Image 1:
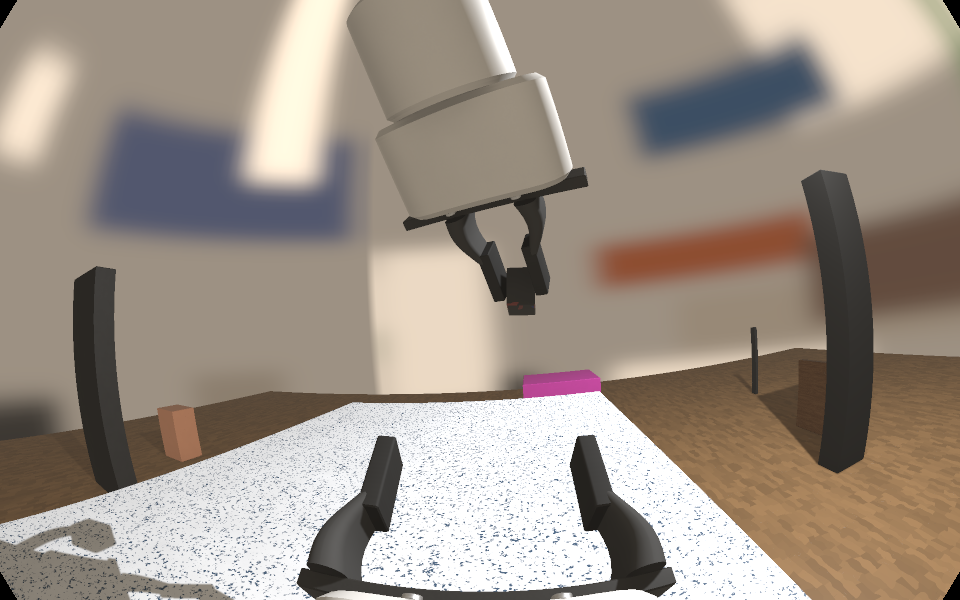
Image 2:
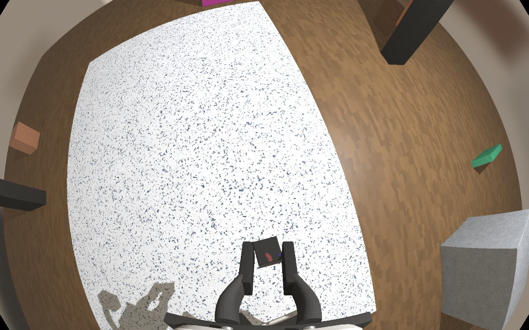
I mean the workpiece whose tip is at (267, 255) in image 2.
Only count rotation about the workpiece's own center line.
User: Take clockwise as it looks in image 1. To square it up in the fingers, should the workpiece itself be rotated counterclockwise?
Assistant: yes
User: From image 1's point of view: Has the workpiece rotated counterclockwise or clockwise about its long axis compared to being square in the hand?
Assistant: clockwise
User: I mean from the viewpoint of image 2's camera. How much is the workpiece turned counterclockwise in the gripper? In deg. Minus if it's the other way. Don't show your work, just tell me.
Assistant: 15
